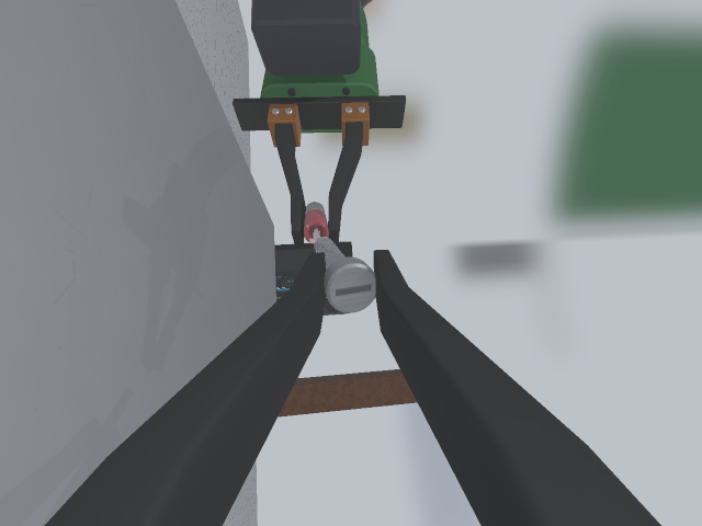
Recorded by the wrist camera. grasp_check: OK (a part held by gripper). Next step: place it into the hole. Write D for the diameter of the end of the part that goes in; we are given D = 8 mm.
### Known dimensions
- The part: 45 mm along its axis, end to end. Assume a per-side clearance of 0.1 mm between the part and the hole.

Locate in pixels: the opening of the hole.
(316, 232)

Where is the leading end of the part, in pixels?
(323, 245)

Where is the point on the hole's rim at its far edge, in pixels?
(317, 240)

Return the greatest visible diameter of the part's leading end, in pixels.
19 px

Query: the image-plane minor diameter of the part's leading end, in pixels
18 px

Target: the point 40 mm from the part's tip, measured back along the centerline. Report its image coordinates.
(349, 283)

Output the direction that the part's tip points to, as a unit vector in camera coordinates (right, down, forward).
[-0.26, -0.32, 0.91]

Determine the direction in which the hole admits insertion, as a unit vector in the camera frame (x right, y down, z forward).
[-0.12, -0.35, 0.93]

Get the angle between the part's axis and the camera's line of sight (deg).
19°

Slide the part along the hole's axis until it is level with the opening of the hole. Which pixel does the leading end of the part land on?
(321, 227)

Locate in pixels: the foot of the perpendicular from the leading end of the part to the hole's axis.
(318, 252)

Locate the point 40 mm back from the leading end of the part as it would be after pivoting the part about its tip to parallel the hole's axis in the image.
(329, 287)

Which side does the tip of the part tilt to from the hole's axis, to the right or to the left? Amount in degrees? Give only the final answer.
left, 8°

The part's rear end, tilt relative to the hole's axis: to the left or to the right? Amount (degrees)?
right, 8°

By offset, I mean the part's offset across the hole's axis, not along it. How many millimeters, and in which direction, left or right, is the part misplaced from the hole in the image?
3 mm, right

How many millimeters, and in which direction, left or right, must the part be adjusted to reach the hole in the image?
3 mm, left

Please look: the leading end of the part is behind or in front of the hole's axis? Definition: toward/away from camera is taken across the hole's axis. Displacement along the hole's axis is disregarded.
in front

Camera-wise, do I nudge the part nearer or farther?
farther
